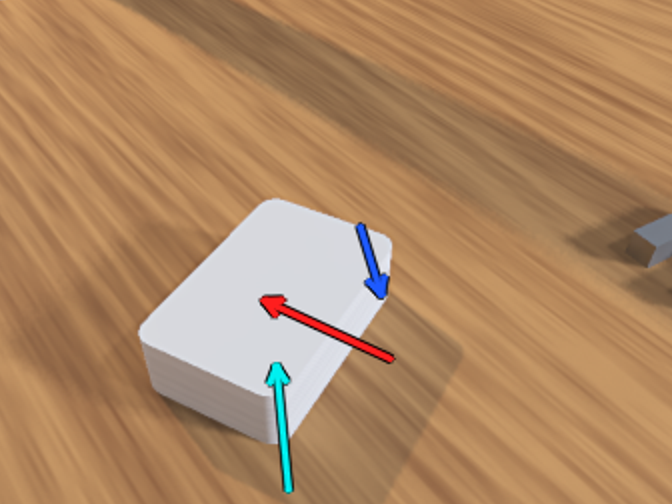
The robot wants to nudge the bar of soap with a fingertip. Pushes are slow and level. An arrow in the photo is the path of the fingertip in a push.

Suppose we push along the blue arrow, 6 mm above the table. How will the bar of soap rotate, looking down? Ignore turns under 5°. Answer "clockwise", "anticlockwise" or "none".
clockwise
